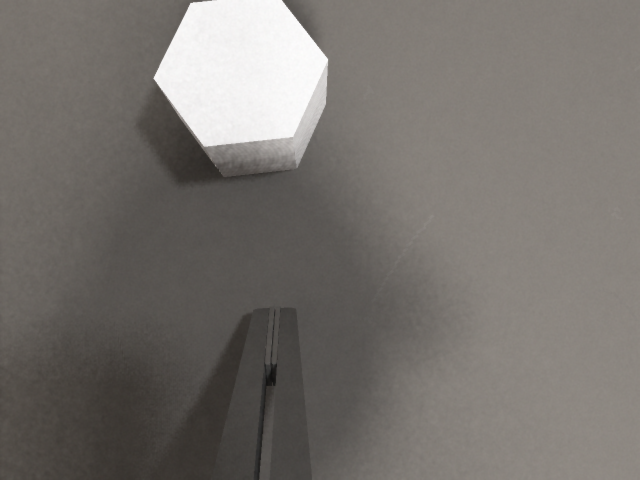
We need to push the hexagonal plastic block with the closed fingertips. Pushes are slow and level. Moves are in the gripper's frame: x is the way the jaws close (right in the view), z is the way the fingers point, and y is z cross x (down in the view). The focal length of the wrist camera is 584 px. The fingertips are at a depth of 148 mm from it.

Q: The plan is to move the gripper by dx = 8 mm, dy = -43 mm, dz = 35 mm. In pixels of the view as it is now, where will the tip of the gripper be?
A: (304, 107)

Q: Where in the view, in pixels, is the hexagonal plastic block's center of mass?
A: (248, 92)

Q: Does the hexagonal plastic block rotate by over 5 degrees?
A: Yes

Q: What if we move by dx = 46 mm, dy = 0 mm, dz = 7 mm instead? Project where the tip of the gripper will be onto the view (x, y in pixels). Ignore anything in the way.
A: (450, 297)
